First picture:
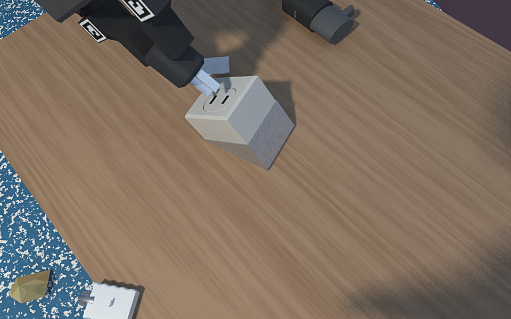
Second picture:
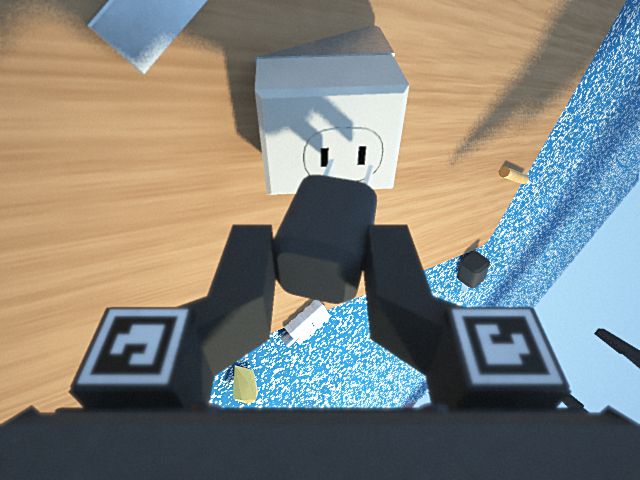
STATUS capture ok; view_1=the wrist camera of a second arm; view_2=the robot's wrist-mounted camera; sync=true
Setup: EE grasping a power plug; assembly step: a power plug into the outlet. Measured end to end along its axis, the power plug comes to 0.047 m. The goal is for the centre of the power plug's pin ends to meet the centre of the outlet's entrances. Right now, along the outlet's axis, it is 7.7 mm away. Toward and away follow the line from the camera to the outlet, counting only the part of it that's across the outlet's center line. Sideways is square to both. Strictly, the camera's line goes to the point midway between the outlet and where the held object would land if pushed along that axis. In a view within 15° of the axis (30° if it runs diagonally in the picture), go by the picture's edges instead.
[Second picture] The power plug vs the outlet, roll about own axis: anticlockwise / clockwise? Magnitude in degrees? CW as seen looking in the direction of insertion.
0.0°
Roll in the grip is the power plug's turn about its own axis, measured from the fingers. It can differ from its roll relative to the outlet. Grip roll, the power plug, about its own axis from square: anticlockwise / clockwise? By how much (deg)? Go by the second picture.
Anticlockwise, 0.2°
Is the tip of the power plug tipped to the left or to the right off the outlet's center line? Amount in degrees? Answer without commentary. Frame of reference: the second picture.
Right, 19.9°
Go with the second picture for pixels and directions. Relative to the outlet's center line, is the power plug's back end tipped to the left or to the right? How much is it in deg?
Left, 19.9°
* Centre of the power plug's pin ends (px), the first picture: [214, 91]
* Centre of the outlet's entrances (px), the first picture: [219, 99]
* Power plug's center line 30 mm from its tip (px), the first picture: [177, 61]
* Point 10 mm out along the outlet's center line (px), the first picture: [210, 89]
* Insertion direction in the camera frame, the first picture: [0.51, 0.60, 0.61]
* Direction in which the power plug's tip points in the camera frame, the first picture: [0.74, 0.58, 0.34]
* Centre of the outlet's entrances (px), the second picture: [343, 156]
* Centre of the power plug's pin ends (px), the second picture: [351, 169]
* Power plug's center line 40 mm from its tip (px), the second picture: [318, 259]
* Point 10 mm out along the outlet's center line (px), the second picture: [347, 173]
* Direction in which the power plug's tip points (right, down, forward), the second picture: [0.26, -0.70, 0.66]
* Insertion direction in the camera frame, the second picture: [-0.08, -0.70, 0.71]
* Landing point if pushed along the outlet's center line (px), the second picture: [348, 156]
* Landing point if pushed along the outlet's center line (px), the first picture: [220, 99]
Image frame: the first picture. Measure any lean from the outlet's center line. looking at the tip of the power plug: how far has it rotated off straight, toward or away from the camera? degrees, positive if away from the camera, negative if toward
-16.7°
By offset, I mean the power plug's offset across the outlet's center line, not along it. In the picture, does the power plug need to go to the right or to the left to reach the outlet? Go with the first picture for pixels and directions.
It needs to go to the left.
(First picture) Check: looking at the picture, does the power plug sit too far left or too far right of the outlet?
Too far right
